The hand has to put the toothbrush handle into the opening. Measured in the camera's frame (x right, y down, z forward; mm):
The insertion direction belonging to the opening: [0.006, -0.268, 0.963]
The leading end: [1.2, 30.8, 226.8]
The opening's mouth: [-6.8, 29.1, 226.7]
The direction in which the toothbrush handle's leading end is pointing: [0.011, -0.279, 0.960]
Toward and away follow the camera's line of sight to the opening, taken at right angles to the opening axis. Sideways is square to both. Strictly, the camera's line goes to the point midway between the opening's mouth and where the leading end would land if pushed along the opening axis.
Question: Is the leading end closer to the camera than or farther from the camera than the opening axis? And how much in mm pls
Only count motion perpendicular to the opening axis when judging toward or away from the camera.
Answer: Farther, 1 mm

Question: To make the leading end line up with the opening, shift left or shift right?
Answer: Left

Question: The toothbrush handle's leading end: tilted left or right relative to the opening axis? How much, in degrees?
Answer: 0 degrees

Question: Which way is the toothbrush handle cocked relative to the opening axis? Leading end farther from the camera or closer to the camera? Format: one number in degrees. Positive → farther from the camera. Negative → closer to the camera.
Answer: -1
